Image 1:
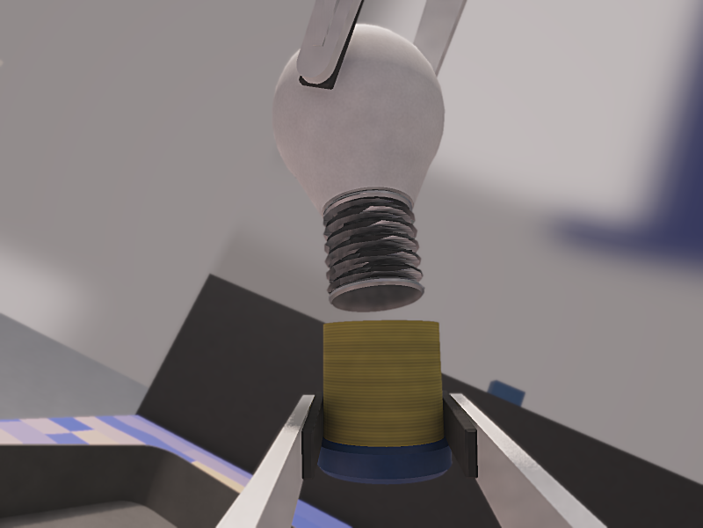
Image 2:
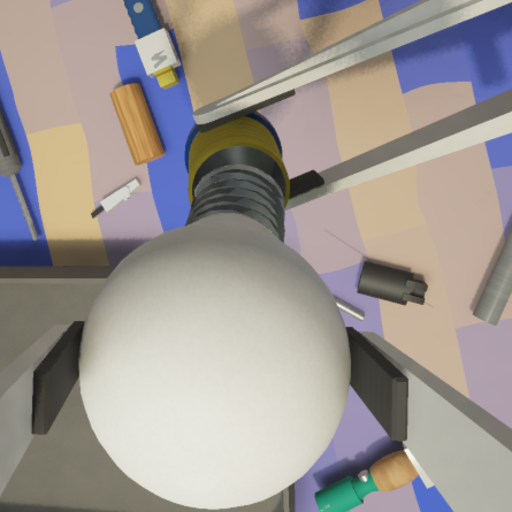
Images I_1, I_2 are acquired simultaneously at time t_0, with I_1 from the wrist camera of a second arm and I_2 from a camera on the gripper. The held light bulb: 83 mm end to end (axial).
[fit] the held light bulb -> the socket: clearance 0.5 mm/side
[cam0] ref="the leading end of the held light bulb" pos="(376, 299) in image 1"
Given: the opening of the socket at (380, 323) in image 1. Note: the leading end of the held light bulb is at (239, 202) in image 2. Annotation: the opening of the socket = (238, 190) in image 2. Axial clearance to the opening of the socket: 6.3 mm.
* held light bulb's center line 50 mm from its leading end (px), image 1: (360, 139)
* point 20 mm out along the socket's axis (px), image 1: (379, 247)
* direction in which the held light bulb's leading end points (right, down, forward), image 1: [0.08, 0.93, -0.36]
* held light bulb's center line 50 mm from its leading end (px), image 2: (218, 330)
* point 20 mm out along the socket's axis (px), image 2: (243, 221)
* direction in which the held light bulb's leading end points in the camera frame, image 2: [0.14, -0.47, 0.87]
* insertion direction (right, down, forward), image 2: [-0.01, -0.35, 0.93]
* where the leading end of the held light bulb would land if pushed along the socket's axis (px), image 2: (237, 193)
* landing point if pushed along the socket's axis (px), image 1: (377, 324)
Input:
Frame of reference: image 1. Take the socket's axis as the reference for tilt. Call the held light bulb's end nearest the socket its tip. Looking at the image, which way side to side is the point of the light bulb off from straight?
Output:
Right
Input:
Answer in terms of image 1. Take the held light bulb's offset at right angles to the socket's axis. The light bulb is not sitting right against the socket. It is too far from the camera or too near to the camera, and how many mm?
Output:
Too far from the camera, by 1 mm.
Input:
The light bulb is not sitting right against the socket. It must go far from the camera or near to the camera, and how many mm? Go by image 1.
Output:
Near to the camera, by 1 mm.
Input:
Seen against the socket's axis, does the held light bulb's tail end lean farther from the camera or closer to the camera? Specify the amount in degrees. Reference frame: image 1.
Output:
farther, 10°
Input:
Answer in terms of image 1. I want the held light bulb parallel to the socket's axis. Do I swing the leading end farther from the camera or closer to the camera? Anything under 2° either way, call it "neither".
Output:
farther
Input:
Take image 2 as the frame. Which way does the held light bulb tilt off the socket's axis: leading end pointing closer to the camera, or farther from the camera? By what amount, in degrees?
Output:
closer, 6°
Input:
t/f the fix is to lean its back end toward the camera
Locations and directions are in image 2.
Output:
true
